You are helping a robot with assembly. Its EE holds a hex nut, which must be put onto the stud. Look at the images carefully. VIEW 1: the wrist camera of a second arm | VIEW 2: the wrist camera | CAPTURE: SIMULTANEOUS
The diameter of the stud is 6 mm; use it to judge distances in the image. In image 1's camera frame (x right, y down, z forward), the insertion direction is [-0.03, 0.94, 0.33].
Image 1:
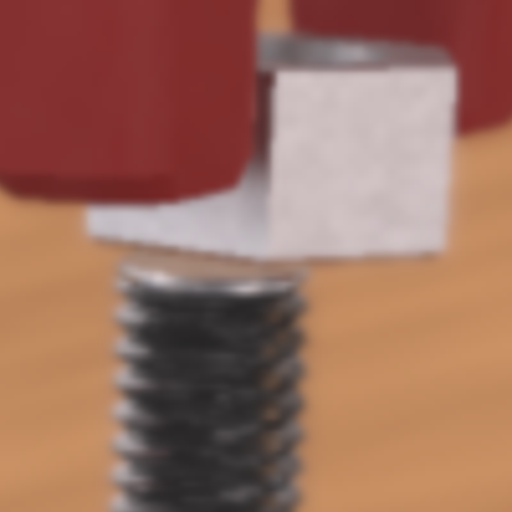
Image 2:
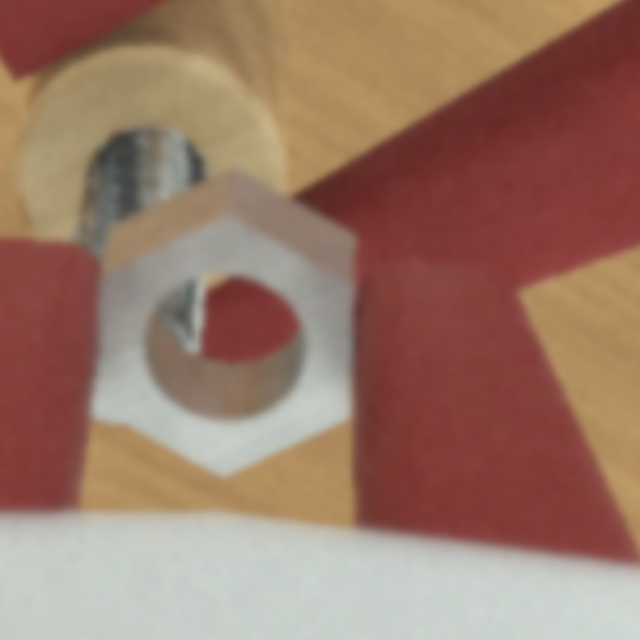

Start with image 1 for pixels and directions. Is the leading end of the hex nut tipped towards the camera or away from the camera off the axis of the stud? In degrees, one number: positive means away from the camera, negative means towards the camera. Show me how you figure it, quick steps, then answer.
If it were straight, the hex nut would be seen about 80° from end-on
It's seen about 81° from end-on
Its rear end leans 81 - 80 = 1° away from the camera, so its leading end points towards the camera
Answer: -1
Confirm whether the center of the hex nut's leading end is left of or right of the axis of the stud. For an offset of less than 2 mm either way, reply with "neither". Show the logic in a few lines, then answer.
Leading end at (264, 238), stud at (212, 261)
Gap along the axis ≈ 1.8 mm
Pushed straight on, it lands at (262, 302)
Its miss has a component of 50.8 px right
Scale that way ≈ 35.18 px/mm
Offset = 50.8 / 35.18 = 1.4 mm
Answer: neither
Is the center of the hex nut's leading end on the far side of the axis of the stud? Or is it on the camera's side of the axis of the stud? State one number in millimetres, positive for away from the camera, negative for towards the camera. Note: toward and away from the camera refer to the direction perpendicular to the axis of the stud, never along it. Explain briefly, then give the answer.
Image 1: leading end at (264, 238), stud at (212, 261)
Image 2: leading end at (232, 292), stud at (124, 364)
Let g be the gap along the axis, d the offset away from image 1's camera, and s the offset to the right in image 1
s ≈ 1.4 mm
In image 1 it looks 0.7 mm out along the axis: 0.98 g + 0.18 d = 0.7
In image 2 it looks 3.9 mm across the axis (right is positive): -0.81 d - 0.59 s = 3.9
Solving: g = 1.8 mm, d = -5.8 mm
Answer: -5.8
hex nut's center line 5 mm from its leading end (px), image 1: (273, 53)
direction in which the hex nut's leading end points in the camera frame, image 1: [-0.05, 0.95, 0.30]
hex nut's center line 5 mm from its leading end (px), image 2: (225, 347)
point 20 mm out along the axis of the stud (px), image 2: (91, 619)
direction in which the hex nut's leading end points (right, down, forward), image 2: [0.06, -0.39, 0.92]
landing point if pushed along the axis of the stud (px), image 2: (233, 274)
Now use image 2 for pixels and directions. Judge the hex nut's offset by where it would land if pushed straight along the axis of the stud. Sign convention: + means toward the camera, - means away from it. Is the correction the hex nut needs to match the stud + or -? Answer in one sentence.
The correction is -.
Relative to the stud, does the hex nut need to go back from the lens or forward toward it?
Back from the lens, 4.5 mm.
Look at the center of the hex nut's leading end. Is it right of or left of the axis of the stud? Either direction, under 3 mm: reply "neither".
right
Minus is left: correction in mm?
-4.1 mm
